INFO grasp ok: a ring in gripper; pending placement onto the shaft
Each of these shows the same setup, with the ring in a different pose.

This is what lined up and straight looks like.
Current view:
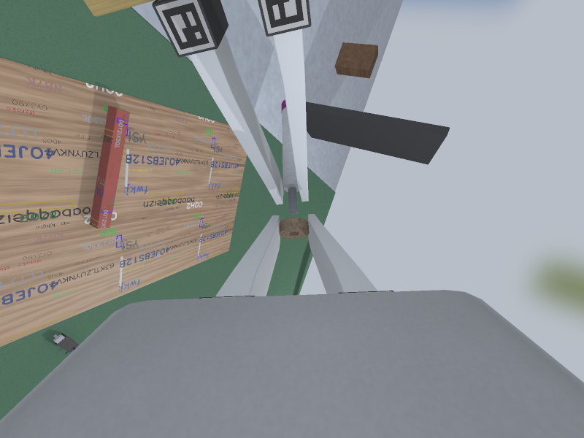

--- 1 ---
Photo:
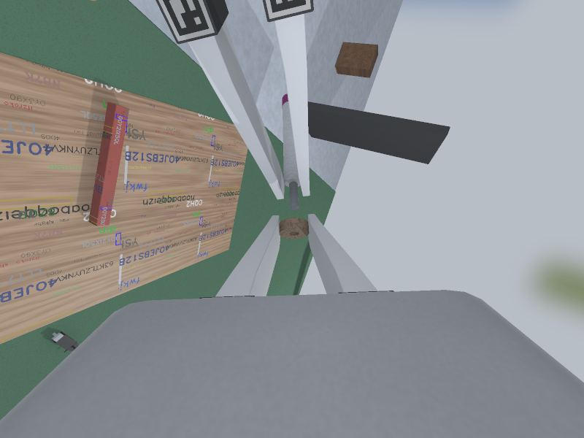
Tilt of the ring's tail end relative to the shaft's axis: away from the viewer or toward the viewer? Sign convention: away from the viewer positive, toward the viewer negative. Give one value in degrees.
0
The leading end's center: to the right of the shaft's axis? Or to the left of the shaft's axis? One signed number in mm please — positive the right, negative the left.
-0.8
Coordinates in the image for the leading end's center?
x=293, y=223
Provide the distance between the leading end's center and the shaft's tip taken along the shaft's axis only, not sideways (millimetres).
9.8

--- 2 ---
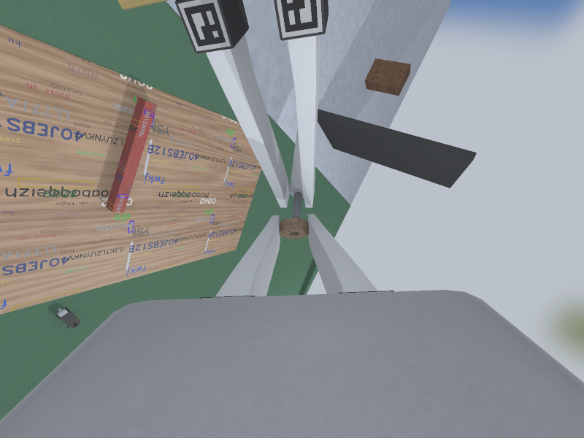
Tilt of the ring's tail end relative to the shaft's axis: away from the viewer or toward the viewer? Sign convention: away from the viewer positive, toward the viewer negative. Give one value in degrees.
+1
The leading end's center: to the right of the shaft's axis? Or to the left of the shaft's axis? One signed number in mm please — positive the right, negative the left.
-1.0
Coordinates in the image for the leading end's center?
x=293, y=223
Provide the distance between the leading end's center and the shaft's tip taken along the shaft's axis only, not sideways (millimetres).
4.3

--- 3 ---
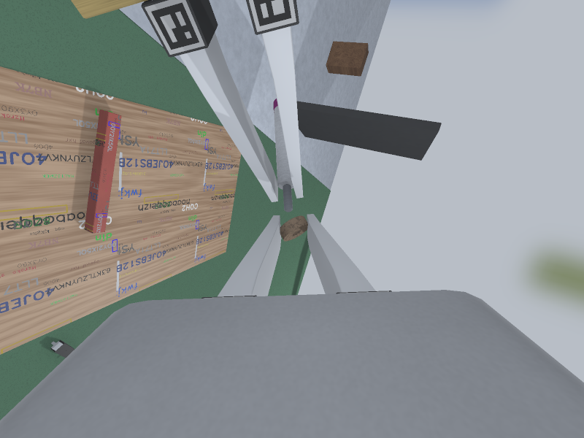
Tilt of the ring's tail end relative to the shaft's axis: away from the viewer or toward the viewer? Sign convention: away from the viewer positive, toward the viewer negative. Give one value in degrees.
+3
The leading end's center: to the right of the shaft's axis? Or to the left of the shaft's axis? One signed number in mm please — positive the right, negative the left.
+1.3
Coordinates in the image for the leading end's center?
x=291, y=224
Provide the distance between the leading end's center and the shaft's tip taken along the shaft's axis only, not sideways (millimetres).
10.8

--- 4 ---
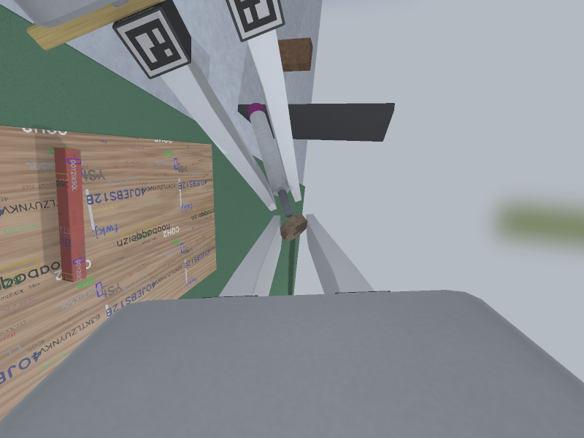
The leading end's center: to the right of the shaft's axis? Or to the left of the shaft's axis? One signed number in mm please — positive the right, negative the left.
-1.0
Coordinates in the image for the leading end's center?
x=290, y=223
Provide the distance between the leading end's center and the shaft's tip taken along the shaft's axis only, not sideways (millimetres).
5.2

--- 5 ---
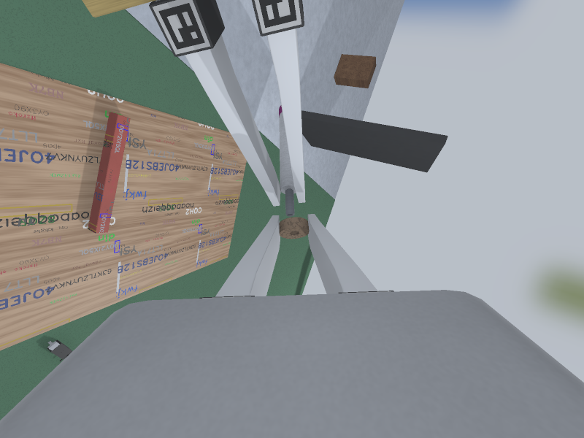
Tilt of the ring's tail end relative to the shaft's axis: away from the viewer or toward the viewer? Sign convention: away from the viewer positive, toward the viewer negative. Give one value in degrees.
0
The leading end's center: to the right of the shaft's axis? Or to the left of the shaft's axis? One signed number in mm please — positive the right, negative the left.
+2.1
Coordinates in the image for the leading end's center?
x=293, y=223
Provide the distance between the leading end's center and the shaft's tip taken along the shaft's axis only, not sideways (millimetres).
6.5

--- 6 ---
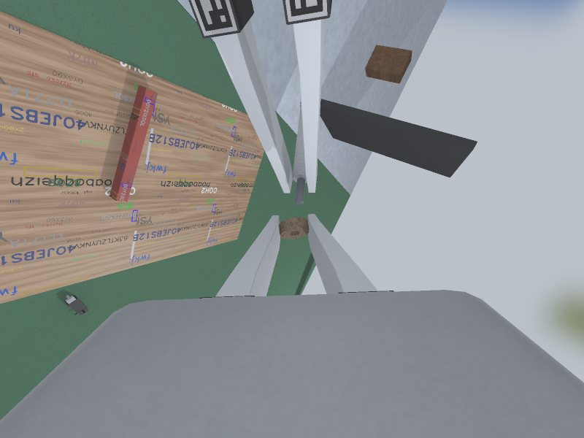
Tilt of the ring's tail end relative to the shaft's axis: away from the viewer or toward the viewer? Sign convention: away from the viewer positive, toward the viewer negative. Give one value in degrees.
-1
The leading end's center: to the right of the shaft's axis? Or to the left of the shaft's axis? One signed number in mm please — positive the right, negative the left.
-2.9
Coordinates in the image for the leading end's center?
x=293, y=223
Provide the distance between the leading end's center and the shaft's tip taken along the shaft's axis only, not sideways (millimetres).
16.7

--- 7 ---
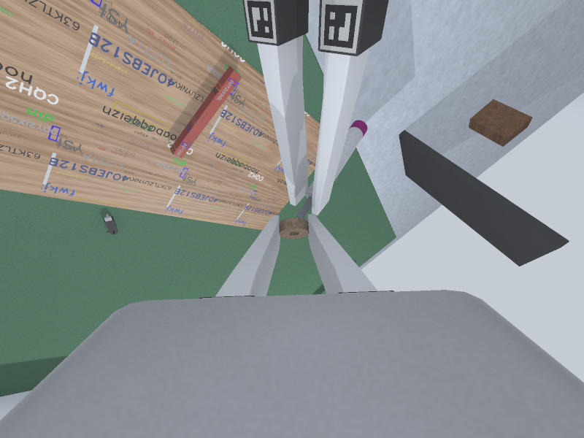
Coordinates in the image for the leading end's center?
x=293, y=223
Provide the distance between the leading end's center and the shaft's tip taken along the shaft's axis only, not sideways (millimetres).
7.0
